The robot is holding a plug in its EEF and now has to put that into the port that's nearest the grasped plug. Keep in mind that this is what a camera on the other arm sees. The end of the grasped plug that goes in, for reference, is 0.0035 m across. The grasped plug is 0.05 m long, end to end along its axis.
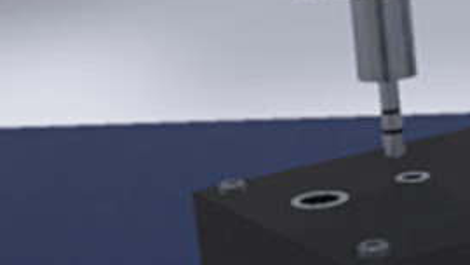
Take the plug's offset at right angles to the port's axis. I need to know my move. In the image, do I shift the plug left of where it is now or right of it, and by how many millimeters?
Right of it, 2.6 mm
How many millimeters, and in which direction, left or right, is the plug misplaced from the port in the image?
2.6 mm, left
